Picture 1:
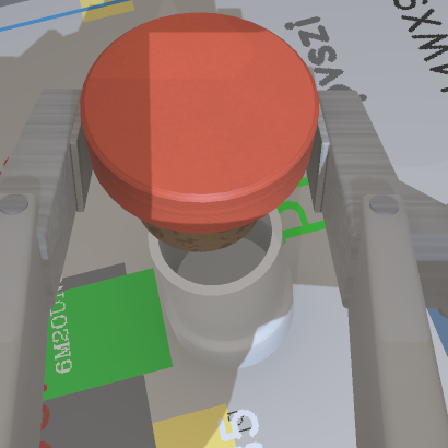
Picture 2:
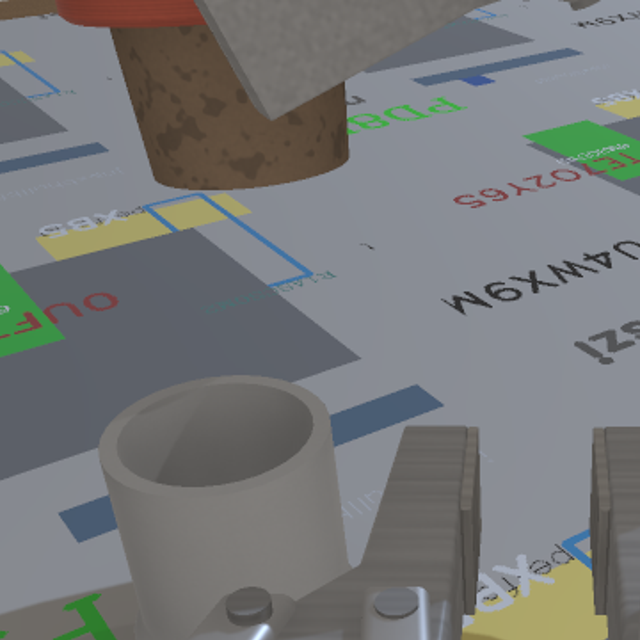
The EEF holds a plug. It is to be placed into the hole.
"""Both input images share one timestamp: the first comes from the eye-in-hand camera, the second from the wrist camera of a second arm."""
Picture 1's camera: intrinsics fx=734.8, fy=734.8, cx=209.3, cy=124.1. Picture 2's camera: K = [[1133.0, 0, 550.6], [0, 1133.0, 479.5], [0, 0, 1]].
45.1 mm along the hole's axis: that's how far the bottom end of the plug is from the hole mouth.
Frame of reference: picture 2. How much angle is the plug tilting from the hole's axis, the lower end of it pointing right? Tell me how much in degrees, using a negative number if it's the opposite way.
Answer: 1
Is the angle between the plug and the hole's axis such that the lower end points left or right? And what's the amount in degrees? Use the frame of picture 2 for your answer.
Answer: right, 1°
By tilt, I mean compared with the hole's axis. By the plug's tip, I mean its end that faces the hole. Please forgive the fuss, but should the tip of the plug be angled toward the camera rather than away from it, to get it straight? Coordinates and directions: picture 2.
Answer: No
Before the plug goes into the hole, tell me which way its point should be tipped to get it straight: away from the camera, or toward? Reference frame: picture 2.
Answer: Away
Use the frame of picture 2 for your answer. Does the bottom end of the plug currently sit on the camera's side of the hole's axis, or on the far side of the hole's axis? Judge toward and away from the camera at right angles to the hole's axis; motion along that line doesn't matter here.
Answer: far side
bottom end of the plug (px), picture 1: (199, 192)
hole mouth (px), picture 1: (214, 231)
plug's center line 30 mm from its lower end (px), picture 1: (199, 115)
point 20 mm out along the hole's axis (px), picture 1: (206, 197)
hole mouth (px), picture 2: (216, 431)
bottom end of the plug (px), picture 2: (252, 165)
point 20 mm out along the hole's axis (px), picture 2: (196, 328)
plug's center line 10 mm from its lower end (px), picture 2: (241, 98)
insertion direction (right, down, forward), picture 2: [0.00, 0.82, 0.58]
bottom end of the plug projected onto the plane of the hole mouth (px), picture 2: (290, 411)
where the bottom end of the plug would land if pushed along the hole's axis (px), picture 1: (218, 273)
